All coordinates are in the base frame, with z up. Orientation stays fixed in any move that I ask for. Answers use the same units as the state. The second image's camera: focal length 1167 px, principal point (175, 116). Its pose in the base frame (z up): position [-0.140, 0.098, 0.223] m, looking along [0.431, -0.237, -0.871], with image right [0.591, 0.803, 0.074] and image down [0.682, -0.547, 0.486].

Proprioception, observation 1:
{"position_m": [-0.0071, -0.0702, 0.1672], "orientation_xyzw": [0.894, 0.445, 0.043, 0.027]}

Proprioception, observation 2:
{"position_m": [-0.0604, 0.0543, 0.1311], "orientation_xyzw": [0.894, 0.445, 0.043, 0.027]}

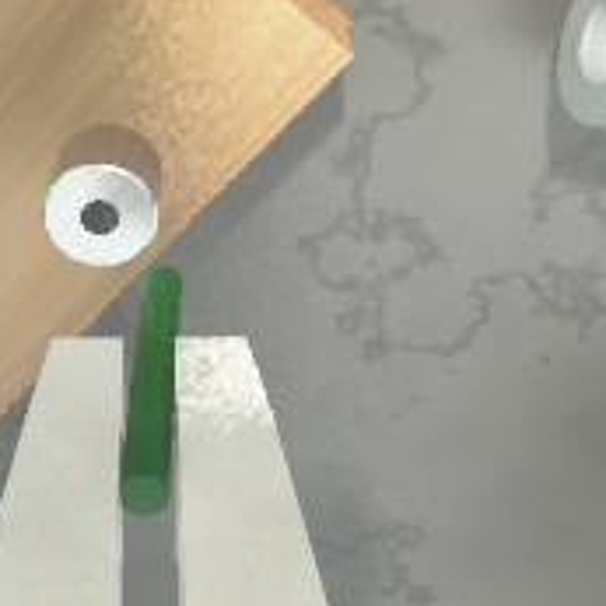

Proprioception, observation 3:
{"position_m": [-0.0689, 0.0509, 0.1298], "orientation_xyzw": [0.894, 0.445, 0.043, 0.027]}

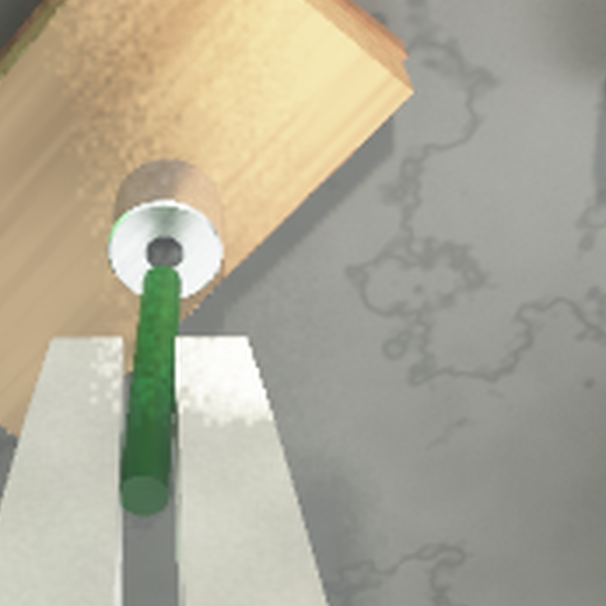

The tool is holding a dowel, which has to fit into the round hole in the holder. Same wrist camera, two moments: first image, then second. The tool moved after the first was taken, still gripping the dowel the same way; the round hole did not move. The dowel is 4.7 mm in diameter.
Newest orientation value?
[0.894, 0.445, 0.043, 0.027]

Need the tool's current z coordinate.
0.1298 m
